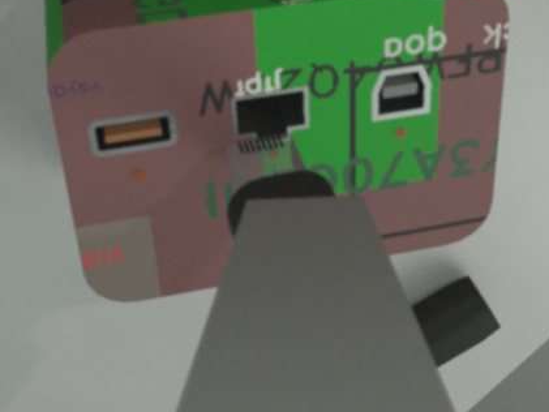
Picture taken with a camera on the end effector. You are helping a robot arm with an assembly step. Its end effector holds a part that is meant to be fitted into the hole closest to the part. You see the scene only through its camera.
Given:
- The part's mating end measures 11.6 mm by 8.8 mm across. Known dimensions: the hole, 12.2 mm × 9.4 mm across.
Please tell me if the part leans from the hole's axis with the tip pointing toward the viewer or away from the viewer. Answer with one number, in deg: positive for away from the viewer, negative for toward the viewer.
-2
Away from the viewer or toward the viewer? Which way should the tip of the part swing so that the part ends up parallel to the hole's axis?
Away
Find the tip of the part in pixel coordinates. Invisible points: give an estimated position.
(258, 152)
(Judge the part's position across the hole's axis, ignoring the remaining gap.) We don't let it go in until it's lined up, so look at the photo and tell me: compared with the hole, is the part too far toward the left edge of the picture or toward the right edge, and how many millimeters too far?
Toward the left edge, 5 mm
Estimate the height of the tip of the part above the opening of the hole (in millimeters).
3 mm
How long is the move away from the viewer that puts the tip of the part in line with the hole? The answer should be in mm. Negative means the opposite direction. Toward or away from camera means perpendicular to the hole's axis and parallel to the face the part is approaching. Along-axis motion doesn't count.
-5
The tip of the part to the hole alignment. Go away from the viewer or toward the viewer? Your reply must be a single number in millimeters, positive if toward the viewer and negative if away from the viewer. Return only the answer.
5
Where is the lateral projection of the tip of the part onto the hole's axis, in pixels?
(274, 121)
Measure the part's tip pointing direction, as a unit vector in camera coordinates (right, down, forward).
[-0.26, -0.52, 0.81]
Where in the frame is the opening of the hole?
(270, 112)
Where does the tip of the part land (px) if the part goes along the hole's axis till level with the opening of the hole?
(255, 144)
